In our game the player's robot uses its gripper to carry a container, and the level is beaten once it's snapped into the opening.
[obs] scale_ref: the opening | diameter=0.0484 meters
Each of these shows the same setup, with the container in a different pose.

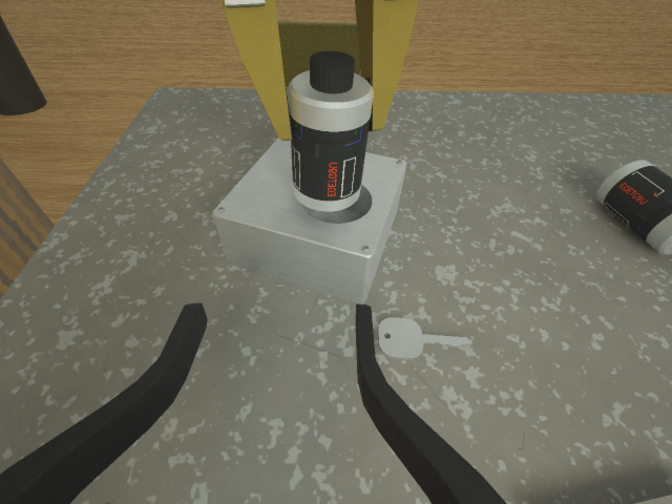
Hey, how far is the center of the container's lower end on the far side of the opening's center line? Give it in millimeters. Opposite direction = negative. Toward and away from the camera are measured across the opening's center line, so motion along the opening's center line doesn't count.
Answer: 0.2
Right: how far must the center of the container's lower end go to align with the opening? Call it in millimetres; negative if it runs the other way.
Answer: 6.8
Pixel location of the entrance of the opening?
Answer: x=336, y=198
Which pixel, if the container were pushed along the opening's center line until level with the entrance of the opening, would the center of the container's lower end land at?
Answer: x=326, y=198
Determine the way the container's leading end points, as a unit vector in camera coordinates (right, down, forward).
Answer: [-0.06, 0.66, 0.75]
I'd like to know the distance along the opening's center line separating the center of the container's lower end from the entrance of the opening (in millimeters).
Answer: 6.0

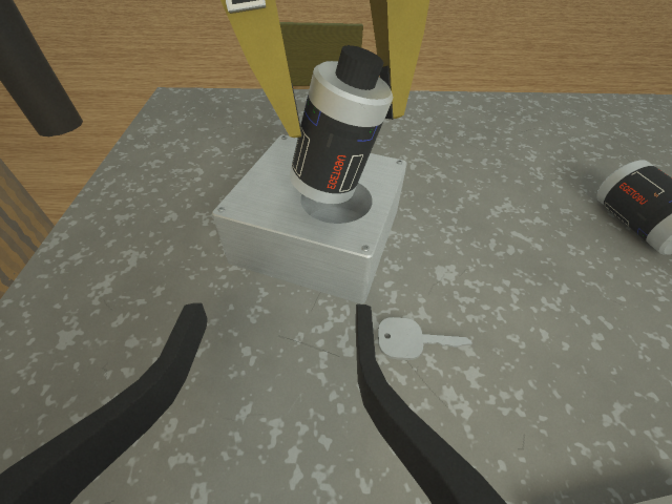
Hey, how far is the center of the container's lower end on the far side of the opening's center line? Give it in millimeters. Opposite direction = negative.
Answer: 4.8
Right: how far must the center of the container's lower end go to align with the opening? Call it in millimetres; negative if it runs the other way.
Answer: 10.1
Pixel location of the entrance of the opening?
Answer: x=336, y=198
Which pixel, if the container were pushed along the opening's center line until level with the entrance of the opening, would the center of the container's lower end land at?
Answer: x=321, y=194
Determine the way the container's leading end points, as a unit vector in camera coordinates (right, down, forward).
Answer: [-0.28, 0.65, 0.71]
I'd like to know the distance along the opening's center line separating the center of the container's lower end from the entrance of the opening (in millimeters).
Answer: 8.8

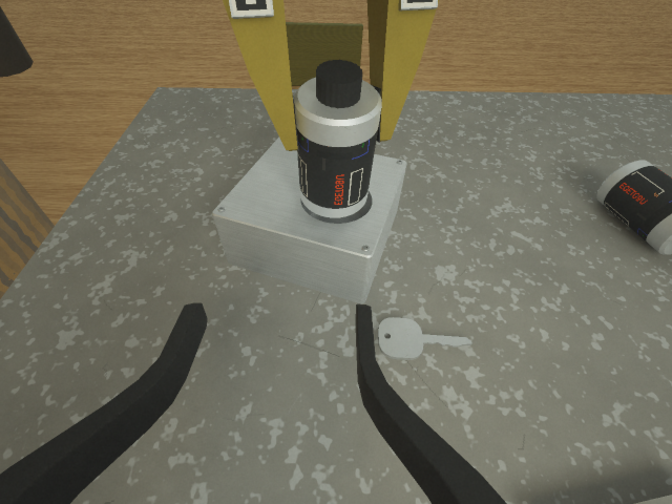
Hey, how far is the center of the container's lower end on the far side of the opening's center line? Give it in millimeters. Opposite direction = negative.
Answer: -1.9
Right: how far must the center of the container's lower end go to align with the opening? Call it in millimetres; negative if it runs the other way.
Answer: 2.0
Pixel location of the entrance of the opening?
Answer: x=336, y=198
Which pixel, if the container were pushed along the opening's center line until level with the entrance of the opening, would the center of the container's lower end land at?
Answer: x=333, y=200
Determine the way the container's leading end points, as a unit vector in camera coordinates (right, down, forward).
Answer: [-0.04, 0.57, 0.82]
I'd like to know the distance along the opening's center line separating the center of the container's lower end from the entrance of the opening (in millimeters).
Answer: 5.3

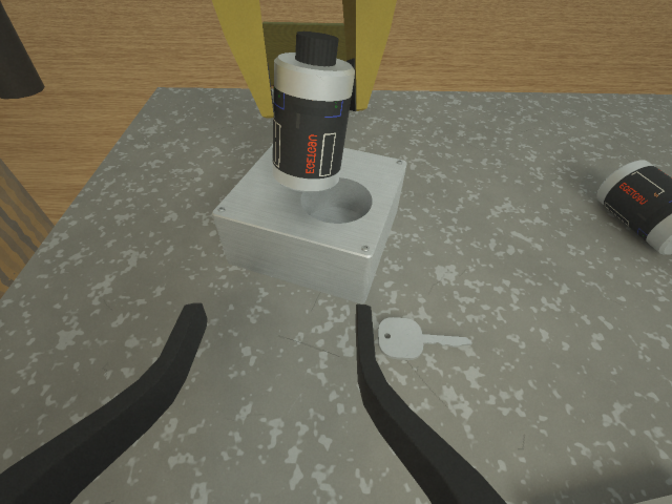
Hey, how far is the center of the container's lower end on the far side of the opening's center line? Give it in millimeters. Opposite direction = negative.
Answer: 9.1
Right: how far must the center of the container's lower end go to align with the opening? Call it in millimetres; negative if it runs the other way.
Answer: 20.5
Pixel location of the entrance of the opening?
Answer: x=336, y=198
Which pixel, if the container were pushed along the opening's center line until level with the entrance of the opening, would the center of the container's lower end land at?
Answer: x=306, y=190
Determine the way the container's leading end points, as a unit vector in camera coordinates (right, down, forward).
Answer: [-0.13, 0.77, 0.63]
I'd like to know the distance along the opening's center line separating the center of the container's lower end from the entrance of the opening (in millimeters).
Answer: 11.2

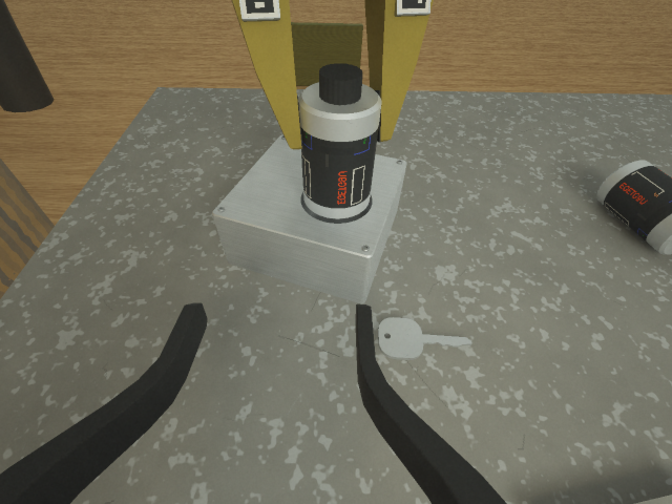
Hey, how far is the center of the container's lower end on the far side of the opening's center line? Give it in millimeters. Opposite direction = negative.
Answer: 0.0
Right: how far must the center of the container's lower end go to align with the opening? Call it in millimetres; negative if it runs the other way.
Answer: 0.0
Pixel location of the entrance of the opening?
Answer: x=336, y=198
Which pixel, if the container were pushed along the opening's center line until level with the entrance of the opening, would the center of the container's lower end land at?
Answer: x=336, y=198
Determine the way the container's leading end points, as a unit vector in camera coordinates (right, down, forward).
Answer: [-0.03, 0.67, 0.74]
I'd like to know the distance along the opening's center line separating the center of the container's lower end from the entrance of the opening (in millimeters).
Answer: 0.1

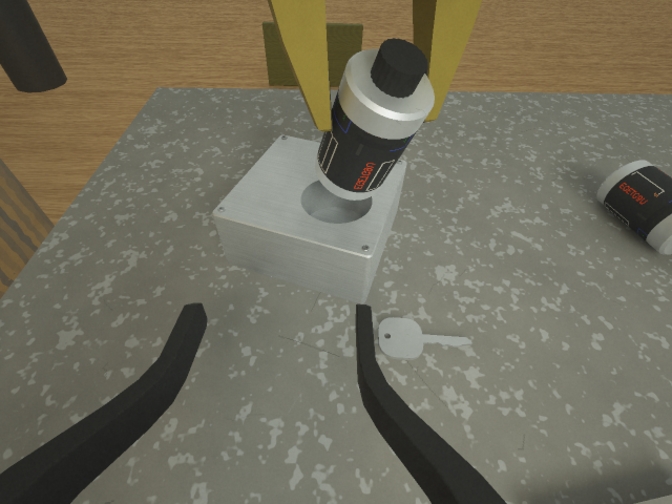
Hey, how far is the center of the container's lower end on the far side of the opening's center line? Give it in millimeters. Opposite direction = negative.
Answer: 0.8
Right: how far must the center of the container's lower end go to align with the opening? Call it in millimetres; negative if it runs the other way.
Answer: -6.7
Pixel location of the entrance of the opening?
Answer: x=336, y=198
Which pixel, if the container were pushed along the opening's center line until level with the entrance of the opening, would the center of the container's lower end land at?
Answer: x=346, y=198
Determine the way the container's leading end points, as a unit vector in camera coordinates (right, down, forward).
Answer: [-0.26, 0.40, 0.88]
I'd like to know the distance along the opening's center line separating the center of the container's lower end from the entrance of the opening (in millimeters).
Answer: 21.4

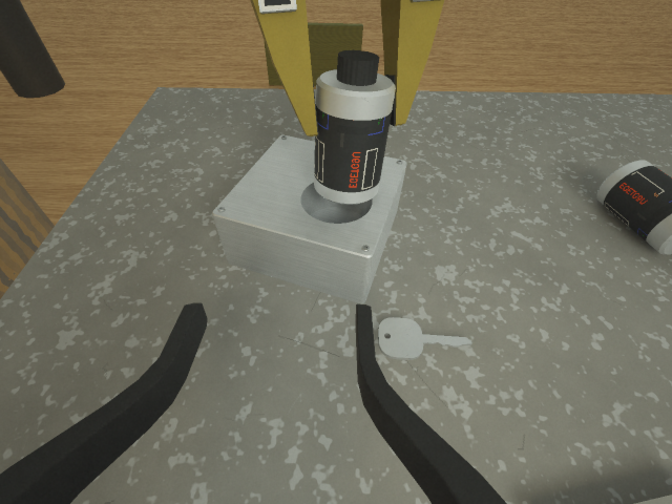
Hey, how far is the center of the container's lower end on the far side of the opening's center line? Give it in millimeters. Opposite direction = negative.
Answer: 9.1
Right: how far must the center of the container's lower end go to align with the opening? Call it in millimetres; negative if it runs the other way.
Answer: -6.1
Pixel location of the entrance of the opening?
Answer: x=336, y=198
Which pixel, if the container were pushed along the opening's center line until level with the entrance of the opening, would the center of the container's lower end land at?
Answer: x=345, y=190
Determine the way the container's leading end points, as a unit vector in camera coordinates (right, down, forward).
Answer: [-0.06, 0.74, 0.67]
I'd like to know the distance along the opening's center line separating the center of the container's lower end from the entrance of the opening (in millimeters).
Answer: 2.7

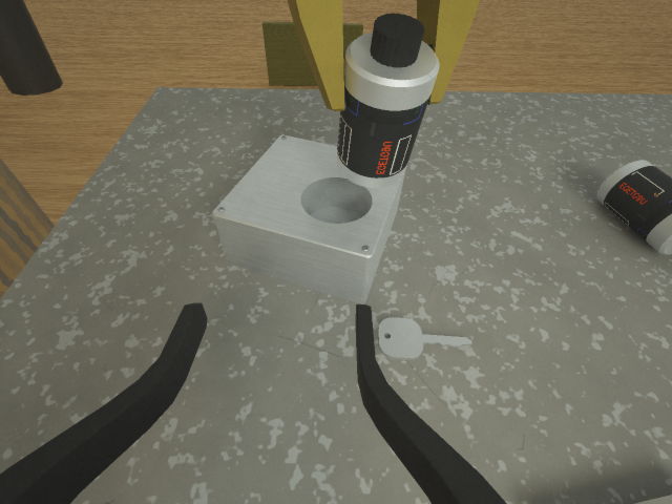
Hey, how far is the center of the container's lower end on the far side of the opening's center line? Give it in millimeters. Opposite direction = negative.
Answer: 7.1
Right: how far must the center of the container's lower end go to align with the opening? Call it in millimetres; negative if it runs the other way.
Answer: -20.5
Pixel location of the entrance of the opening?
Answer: x=336, y=198
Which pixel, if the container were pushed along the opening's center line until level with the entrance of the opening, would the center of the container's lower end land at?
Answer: x=367, y=194
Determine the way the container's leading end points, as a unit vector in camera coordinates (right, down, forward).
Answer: [-0.07, 0.51, 0.86]
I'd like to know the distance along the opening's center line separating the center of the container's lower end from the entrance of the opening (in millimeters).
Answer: 24.8
